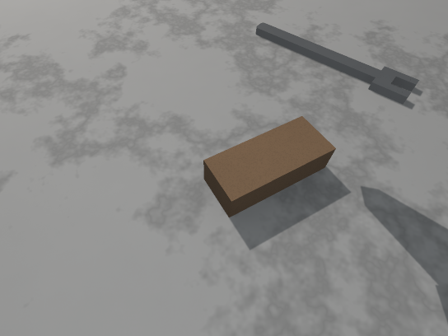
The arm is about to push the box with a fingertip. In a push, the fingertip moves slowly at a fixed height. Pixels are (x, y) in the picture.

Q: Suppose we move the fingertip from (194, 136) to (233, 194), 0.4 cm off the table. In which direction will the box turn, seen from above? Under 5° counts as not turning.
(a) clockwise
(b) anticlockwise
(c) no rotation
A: b
